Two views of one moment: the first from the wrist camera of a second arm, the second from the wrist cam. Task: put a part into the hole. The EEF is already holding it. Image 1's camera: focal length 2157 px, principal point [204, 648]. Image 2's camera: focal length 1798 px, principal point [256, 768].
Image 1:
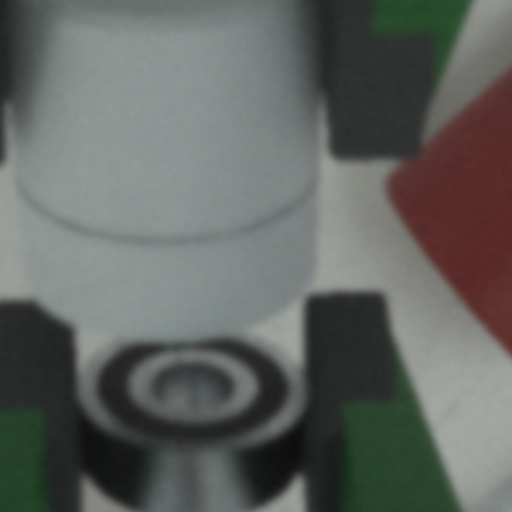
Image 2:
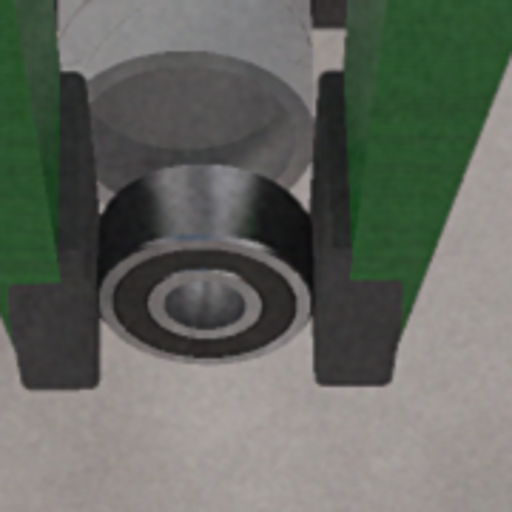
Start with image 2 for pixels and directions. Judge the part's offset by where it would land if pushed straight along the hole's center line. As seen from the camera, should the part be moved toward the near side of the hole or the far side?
far
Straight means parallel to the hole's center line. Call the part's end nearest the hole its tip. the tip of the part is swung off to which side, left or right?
right
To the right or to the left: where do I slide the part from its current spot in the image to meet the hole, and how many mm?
To the left, 1.5 mm
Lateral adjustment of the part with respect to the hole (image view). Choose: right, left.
Left
